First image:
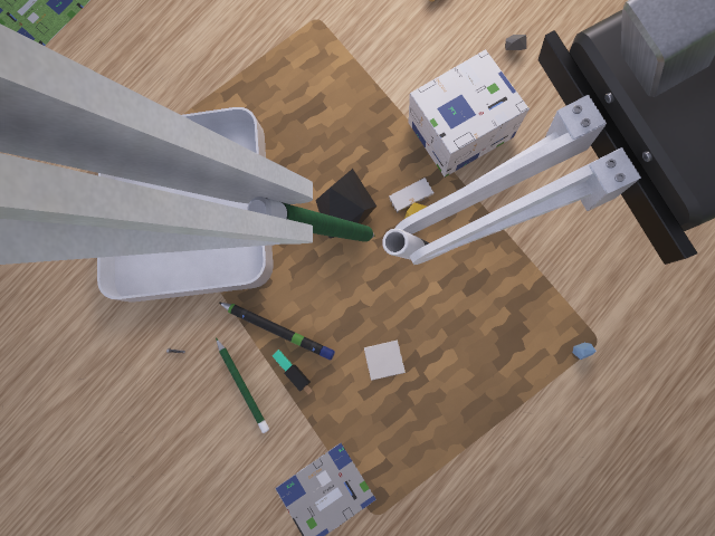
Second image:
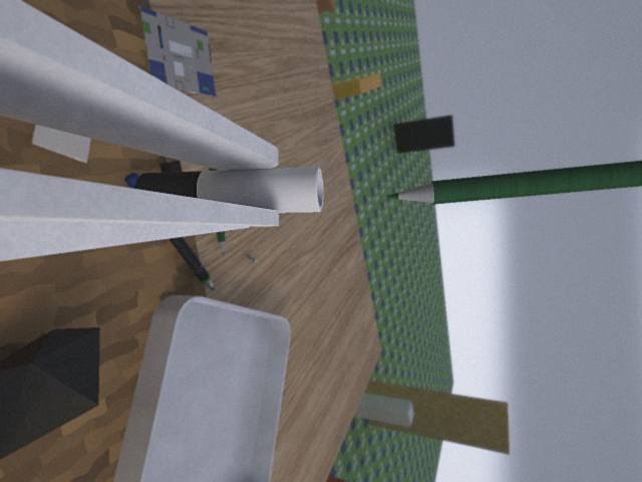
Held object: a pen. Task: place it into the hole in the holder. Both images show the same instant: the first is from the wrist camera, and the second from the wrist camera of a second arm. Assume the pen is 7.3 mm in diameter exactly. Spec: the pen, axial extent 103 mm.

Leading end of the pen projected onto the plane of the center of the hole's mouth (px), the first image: [387, 240]
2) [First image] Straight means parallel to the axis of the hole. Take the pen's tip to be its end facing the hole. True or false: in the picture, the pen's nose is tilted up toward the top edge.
True
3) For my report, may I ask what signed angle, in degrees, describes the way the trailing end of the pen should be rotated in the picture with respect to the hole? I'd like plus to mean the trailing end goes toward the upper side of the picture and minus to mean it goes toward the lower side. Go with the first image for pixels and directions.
+2°
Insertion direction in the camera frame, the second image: [-0.99, 0.01, 0.16]
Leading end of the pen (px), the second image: [387, 197]
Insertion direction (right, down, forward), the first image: [0.37, 0.05, 0.93]
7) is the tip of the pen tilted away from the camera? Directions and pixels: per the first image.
yes
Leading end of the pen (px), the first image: [374, 235]
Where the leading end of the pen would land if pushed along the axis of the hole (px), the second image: [321, 198]
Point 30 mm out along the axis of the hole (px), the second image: [418, 186]
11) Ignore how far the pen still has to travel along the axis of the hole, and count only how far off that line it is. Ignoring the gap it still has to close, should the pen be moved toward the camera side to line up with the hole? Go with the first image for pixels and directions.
Yes
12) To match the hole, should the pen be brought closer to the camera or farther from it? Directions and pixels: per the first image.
Closer
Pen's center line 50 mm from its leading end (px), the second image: [560, 180]
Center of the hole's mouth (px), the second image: [320, 189]
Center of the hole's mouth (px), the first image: [395, 241]
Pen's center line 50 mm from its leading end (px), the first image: [335, 227]
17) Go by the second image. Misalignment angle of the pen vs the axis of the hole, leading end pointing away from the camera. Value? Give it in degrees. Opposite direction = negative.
1
